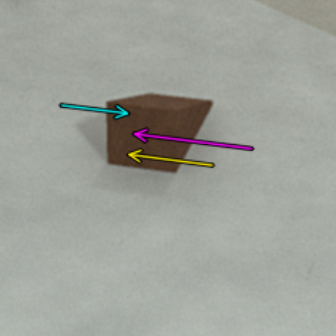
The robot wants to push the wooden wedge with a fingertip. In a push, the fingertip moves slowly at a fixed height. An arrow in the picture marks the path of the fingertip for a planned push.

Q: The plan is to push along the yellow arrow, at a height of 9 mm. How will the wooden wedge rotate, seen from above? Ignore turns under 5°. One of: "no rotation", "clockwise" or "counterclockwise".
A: clockwise

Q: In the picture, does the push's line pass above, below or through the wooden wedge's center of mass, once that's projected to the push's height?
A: Below it

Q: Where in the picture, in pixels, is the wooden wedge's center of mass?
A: [156, 122]

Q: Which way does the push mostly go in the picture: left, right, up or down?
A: left

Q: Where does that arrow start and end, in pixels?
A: From [212, 165] to [129, 154]
